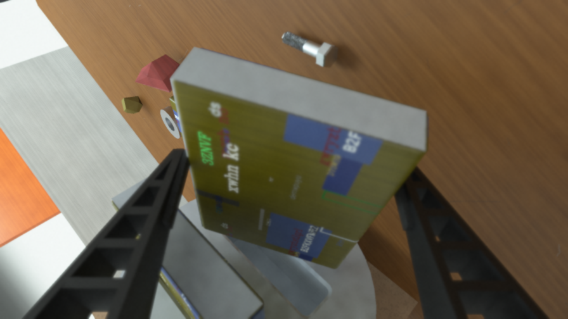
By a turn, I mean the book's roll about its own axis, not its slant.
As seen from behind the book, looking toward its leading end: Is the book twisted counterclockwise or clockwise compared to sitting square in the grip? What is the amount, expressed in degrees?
15 deg clockwise

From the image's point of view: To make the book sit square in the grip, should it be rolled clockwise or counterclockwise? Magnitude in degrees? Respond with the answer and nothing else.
15 deg counterclockwise
